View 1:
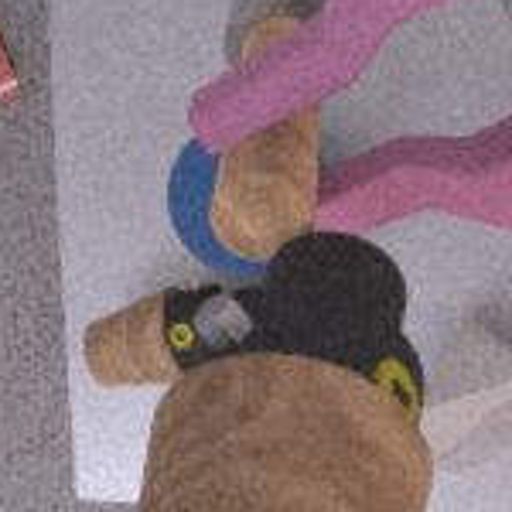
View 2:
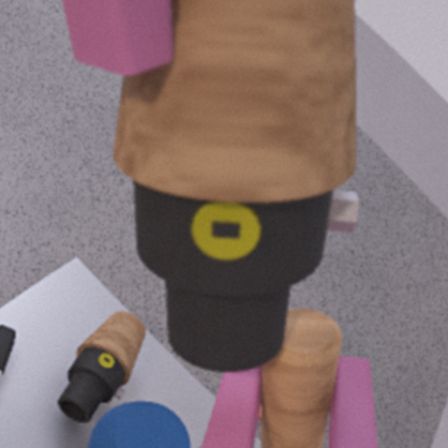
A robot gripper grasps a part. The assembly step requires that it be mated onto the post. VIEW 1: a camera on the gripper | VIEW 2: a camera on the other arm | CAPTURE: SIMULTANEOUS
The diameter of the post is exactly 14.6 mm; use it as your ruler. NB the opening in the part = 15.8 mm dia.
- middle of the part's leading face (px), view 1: (335, 289)
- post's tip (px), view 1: (261, 225)
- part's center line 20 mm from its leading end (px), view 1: (310, 383)
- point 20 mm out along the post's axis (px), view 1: (251, 312)
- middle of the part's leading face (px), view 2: (226, 333)
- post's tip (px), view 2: (303, 329)
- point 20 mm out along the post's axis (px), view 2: (311, 242)
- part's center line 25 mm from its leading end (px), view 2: (232, 204)
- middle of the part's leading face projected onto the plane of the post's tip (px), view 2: (226, 339)
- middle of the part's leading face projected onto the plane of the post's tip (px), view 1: (335, 282)
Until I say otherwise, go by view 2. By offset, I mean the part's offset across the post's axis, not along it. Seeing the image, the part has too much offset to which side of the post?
The left
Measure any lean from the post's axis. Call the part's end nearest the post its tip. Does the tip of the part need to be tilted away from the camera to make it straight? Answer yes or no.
yes
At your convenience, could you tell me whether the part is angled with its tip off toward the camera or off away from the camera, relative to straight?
Toward
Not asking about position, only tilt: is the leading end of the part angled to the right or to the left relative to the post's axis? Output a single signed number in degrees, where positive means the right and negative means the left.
-3
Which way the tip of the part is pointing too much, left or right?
It points too much to the left.
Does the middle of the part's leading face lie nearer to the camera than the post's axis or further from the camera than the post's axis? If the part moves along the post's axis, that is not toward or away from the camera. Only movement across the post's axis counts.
nearer
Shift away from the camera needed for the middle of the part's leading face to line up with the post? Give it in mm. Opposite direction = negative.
2.9
